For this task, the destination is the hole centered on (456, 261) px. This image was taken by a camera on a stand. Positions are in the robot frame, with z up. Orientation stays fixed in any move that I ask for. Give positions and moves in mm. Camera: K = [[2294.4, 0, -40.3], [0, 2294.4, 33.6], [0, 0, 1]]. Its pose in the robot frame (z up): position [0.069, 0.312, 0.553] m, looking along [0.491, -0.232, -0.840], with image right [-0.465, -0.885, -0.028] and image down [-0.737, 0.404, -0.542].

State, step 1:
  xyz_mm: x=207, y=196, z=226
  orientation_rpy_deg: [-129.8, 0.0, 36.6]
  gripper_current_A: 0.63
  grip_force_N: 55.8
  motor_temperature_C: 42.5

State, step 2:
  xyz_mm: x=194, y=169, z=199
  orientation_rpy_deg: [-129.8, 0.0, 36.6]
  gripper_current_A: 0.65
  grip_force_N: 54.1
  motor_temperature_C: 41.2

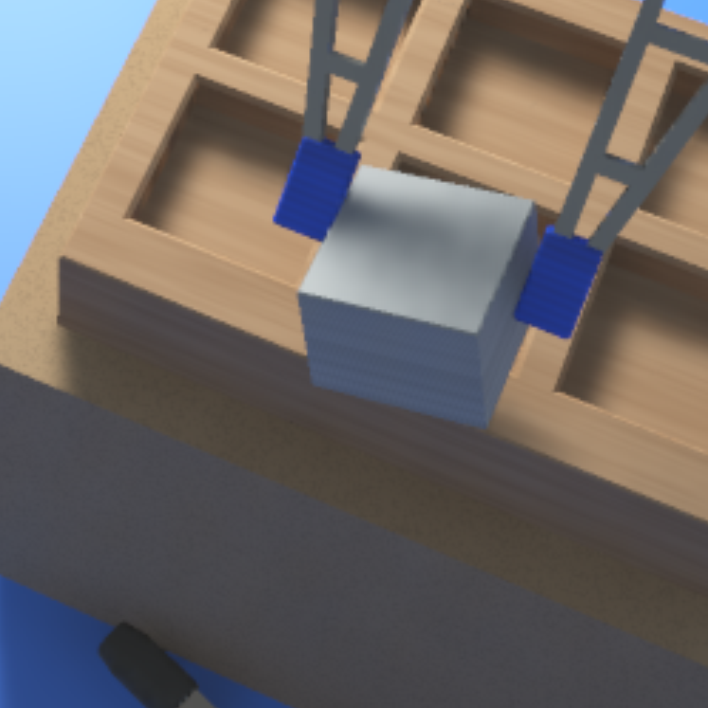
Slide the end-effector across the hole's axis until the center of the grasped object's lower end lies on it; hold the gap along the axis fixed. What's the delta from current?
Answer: x=15, y=-19, z=0

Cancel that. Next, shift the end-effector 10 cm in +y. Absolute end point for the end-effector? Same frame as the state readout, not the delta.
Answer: x=194, y=269, z=199

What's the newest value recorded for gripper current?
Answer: 0.65 A
